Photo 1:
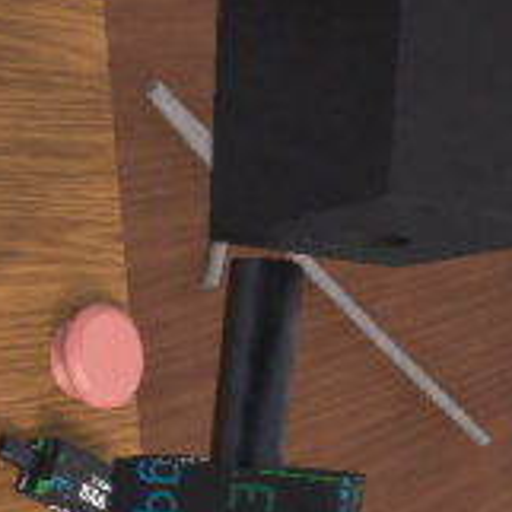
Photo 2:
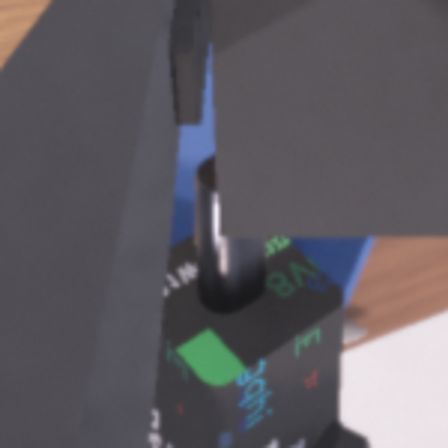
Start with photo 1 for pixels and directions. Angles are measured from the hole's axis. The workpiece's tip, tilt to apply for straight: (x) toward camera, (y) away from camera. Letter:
y

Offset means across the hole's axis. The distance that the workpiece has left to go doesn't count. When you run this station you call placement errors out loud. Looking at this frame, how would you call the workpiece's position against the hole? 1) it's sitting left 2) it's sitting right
1

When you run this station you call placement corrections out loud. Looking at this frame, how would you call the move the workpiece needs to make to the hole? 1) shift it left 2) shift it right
2

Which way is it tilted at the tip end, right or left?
right

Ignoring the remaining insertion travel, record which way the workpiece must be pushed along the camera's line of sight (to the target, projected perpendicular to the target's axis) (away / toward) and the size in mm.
Away, 6.5 mm

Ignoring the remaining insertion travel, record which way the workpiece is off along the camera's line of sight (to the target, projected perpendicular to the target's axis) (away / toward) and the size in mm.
Toward, 6.5 mm

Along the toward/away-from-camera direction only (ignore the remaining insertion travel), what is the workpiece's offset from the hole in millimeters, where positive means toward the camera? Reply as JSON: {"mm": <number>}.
{"mm": 6.5}
